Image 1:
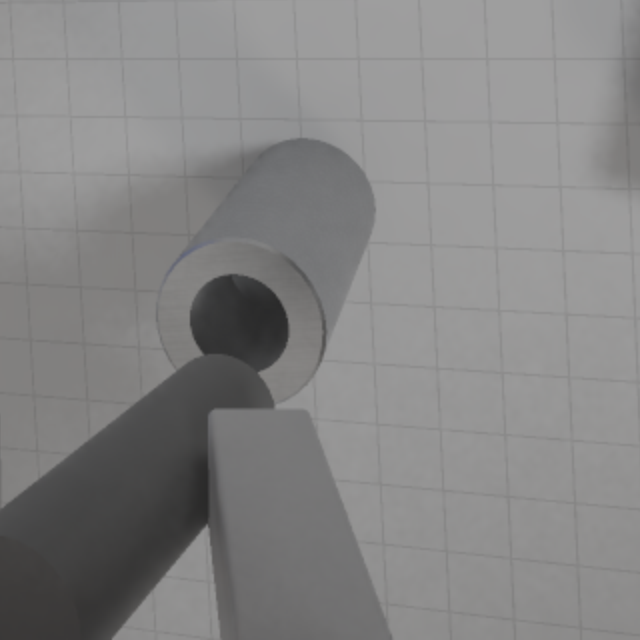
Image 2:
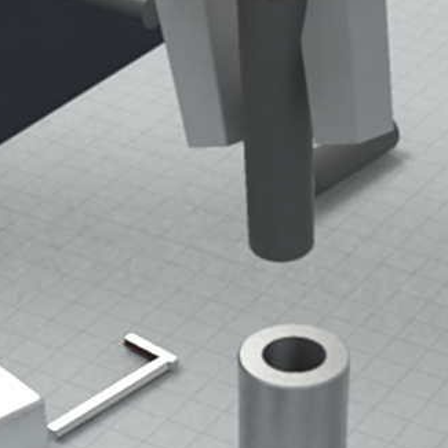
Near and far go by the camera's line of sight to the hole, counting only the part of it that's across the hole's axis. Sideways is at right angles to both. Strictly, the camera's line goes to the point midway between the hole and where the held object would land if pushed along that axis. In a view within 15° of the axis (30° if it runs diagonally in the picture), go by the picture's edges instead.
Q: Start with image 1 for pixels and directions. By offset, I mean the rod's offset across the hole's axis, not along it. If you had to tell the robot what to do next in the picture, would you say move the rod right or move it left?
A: I'd say move it left.

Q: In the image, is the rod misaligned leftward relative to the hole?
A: No

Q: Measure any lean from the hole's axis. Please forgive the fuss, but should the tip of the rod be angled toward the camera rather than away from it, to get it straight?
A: Yes

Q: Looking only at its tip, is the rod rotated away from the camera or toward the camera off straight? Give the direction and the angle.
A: Away from the camera, 6°

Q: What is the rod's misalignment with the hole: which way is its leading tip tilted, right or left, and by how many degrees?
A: Right, 7 degrees
